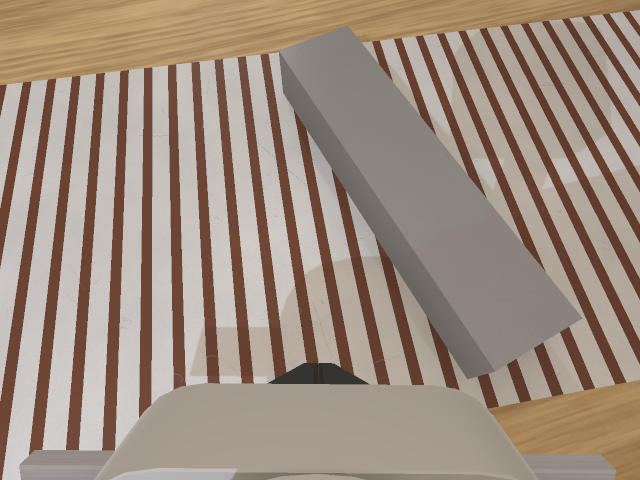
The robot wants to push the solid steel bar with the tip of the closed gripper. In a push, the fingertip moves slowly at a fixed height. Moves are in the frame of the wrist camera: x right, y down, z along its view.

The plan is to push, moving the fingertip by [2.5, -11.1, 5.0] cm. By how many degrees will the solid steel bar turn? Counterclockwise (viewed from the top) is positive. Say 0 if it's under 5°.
-12

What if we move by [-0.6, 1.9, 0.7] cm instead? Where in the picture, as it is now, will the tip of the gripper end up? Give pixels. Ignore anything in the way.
[303, 417]

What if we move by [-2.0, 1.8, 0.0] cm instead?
[263, 423]

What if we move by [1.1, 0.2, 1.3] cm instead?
[346, 368]
